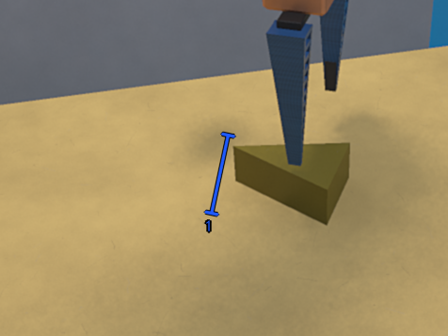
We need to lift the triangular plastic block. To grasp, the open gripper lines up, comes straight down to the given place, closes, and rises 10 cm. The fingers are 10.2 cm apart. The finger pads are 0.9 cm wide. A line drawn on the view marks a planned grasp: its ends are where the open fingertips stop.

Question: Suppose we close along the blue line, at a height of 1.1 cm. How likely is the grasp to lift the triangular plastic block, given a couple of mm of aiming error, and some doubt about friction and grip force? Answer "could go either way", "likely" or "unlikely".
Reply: unlikely
